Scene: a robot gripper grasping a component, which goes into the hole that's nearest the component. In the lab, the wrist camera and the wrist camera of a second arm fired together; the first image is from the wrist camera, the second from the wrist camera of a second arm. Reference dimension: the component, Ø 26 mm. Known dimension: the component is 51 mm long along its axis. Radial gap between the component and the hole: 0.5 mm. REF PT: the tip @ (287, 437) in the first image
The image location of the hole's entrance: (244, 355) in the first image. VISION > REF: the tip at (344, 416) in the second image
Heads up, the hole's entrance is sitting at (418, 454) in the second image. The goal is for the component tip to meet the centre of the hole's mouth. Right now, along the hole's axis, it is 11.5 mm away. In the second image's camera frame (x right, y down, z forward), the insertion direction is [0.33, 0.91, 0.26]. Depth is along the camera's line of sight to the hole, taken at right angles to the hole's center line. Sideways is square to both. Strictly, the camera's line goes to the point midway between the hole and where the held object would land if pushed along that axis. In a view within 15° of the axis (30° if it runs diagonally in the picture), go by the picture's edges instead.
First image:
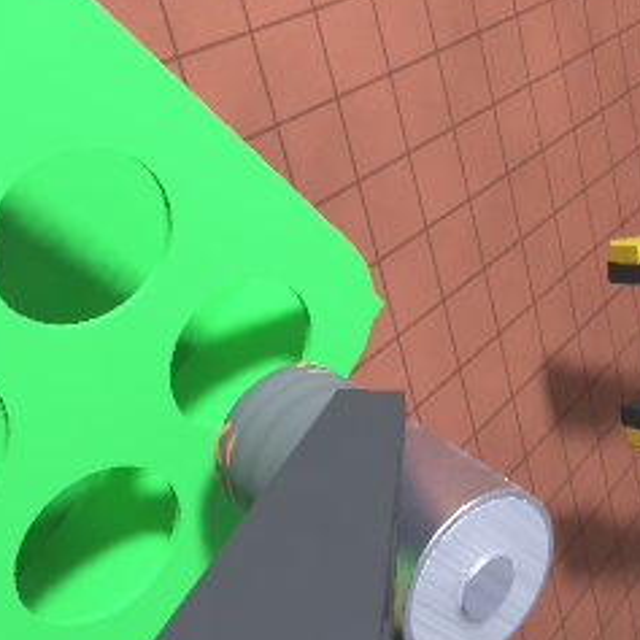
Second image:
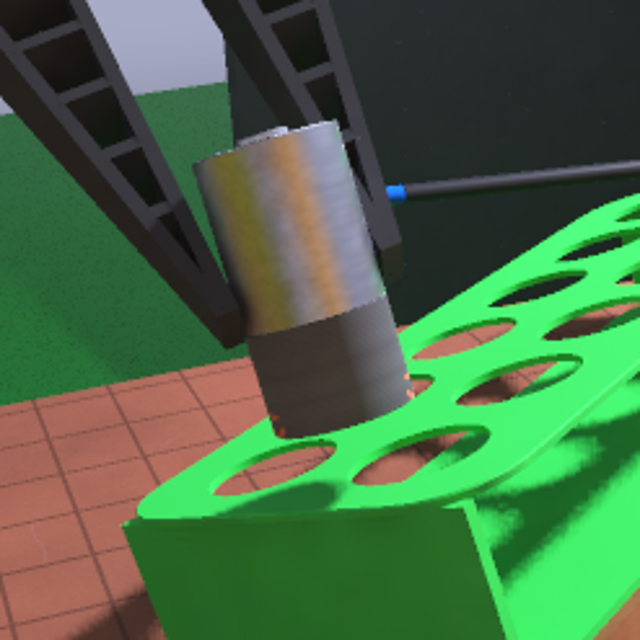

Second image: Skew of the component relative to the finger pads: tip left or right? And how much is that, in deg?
left, 5 degrees

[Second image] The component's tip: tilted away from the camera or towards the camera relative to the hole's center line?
towards

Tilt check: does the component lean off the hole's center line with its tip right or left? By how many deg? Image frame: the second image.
left, 2 degrees

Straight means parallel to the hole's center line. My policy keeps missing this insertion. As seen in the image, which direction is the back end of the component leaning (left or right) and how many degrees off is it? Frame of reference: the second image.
Right, 2 degrees

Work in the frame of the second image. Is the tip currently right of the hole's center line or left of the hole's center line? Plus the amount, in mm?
left, 10.3 mm

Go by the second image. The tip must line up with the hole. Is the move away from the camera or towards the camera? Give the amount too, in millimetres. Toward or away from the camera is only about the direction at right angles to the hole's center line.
away, 1.5 mm
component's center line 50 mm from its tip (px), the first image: (483, 582)
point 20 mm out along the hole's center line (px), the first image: (315, 401)
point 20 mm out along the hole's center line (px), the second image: (384, 351)
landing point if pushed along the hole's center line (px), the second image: (364, 474)
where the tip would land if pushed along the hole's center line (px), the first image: (248, 409)

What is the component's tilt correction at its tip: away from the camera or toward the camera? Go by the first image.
The tip needs 4° toward the camera.
